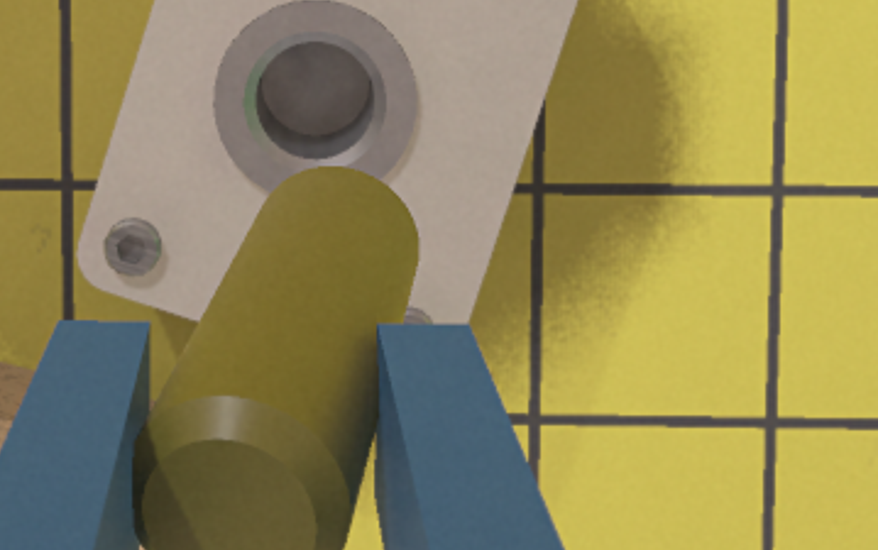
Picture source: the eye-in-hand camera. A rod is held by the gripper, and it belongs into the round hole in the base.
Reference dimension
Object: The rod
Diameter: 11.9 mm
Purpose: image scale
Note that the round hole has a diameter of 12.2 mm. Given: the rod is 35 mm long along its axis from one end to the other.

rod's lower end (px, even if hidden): [339, 235]
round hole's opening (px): [314, 102]
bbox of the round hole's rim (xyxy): [255, 42, 374, 161]
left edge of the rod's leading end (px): [279, 231]
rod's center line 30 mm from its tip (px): [250, 463]
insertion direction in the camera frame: [0.03, -0.08, 1.00]
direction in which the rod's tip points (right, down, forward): [0.20, -0.25, 0.95]

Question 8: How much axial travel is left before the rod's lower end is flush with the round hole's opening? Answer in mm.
Hard to tell when looking along the axis: roughly 35 to 51 mm. A side view would settle it.
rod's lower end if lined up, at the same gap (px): [312, 190]
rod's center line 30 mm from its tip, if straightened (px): [347, 371]
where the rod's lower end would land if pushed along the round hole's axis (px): [334, 134]

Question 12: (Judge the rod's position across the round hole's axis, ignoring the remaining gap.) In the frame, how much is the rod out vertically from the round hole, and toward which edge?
3.3 mm, toward the bottom edge

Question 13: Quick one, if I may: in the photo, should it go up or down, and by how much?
Up, 3.3 mm

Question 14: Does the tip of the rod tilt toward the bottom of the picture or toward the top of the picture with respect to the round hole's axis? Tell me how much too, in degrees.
up, 10°

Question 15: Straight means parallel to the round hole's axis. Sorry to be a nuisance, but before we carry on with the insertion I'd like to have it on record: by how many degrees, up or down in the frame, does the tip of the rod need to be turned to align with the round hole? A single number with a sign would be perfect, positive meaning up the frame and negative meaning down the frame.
-10°

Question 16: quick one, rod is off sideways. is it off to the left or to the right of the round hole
to the right

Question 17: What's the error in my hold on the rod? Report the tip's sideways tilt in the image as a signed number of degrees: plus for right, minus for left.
10°

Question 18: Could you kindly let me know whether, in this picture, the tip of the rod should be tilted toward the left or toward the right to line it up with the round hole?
The tip should be tilted toward the left.
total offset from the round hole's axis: 3.9 mm
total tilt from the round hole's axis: 14°
